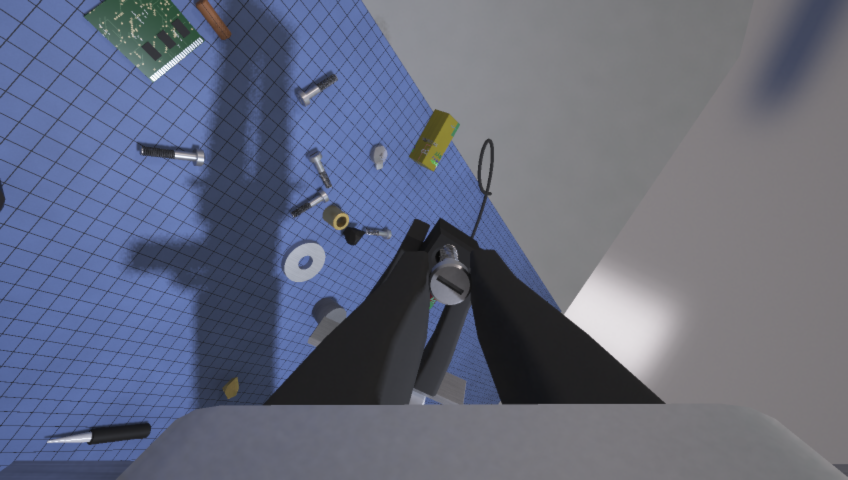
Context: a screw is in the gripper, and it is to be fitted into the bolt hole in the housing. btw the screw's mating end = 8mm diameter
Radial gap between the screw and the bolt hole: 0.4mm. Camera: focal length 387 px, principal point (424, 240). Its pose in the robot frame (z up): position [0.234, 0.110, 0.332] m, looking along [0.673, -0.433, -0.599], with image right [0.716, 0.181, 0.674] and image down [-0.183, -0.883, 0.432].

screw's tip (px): (448, 252)
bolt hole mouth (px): (444, 258)
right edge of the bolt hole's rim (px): (453, 258)
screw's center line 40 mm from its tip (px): (449, 280)
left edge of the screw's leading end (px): (440, 252)
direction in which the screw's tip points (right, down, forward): [0.05, -0.22, 0.97]
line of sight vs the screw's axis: 15°
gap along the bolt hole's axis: 10 mm
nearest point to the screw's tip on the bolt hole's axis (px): (444, 264)
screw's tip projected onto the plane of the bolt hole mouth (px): (448, 247)
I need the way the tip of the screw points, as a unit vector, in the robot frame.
[0.73, -0.22, -0.65]
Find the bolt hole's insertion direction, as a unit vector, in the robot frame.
[0.73, -0.21, -0.65]
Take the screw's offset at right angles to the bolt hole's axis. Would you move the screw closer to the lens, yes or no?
No
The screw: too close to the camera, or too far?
Too close
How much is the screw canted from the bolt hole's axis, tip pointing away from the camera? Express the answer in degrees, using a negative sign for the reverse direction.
0
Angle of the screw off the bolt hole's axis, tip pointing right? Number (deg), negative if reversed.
0
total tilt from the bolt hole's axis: 0°
